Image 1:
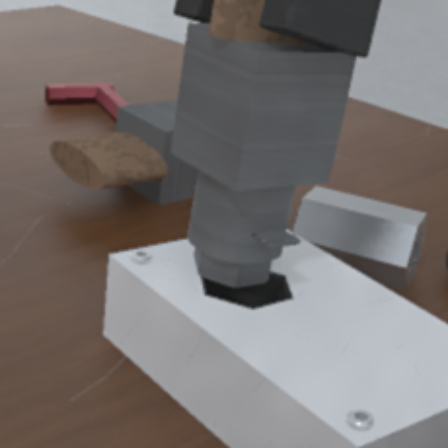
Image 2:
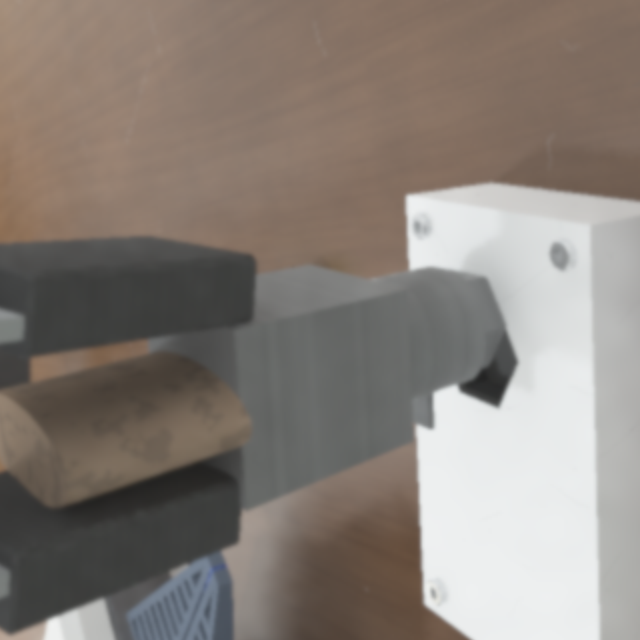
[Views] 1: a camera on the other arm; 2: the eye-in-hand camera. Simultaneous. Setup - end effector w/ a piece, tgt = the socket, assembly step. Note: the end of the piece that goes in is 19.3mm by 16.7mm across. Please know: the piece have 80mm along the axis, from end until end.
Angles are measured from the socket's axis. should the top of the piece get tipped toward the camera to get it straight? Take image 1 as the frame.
yes

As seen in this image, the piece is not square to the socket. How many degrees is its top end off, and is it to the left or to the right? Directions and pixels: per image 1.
3 degrees, to the right

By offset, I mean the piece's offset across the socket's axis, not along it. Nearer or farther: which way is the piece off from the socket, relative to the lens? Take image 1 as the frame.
Farther

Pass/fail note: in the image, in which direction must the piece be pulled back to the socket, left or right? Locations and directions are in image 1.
Right

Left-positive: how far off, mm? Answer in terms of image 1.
4.2 mm
